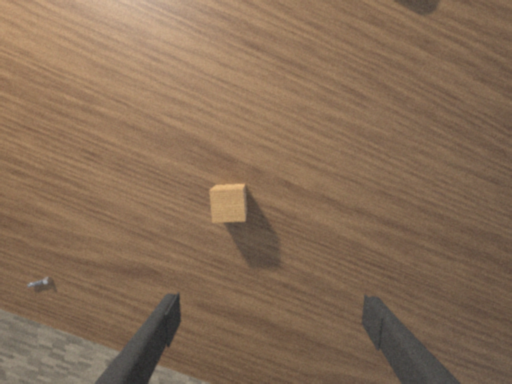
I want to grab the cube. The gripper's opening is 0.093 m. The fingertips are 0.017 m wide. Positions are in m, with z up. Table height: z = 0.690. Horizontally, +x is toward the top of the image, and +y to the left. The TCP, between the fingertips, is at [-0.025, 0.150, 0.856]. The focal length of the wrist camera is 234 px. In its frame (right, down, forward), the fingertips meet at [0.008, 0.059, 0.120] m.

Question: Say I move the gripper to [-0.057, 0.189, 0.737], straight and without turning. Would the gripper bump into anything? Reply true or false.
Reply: false
